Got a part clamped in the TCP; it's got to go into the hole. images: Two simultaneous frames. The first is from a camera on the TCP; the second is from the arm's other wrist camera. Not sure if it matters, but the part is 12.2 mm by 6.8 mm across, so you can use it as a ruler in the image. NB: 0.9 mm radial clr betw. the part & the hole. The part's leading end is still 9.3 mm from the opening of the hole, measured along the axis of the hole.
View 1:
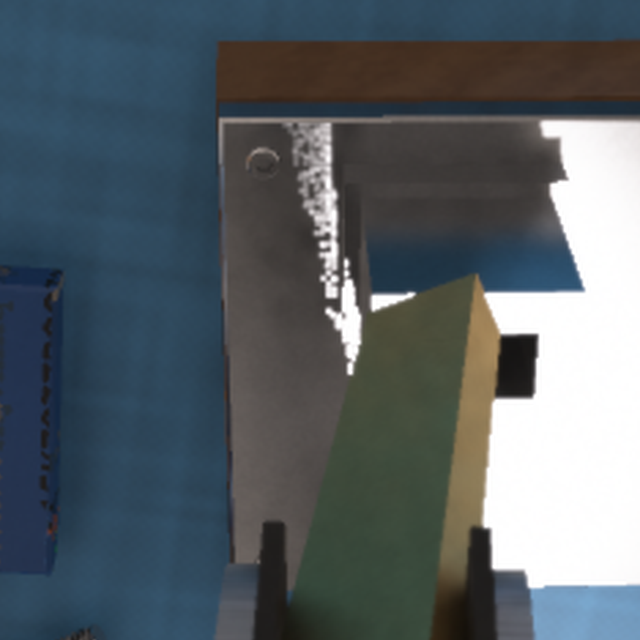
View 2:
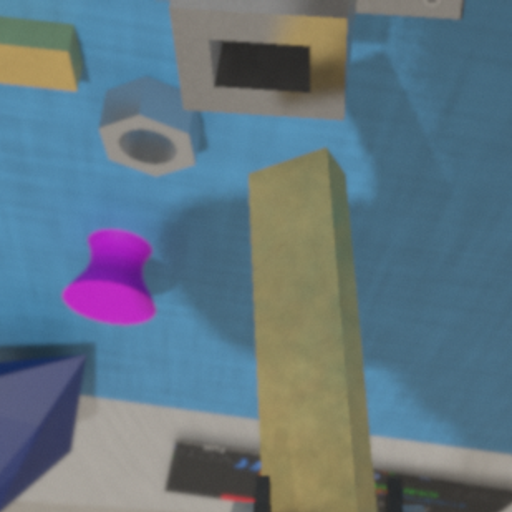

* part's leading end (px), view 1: (433, 320)
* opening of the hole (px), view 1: (475, 366)
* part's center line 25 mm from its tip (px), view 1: (415, 428)
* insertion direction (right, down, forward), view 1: [-0.04, -0.50, 0.86]
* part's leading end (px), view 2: (297, 173)
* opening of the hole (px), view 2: (260, 66)
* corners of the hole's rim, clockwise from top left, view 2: (208, 39), (310, 45), (310, 93), (213, 86)
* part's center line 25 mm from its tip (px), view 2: (307, 325)
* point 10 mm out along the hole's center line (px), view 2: (252, 119)
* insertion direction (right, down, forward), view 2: [0.09, -0.85, 0.51]
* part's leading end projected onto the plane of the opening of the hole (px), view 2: (303, 126)
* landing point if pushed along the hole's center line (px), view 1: (426, 281)

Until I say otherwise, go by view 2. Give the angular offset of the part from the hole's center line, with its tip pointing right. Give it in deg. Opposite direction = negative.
-9

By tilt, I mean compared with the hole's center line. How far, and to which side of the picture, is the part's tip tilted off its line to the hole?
9° to the left

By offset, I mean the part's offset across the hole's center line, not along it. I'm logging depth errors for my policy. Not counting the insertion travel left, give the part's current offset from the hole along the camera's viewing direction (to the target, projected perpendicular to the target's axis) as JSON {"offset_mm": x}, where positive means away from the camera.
{"offset_mm": 9.9}

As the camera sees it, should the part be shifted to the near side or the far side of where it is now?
the near side

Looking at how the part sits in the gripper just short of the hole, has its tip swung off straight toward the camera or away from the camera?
Its tip has swung 3° toward the camera.

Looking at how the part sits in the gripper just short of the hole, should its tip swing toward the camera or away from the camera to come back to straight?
Its tip should swing 3° away from the camera.

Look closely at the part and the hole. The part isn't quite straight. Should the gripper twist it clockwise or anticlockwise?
clockwise

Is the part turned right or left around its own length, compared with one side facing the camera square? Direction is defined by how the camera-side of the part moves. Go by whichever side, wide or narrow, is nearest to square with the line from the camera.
left
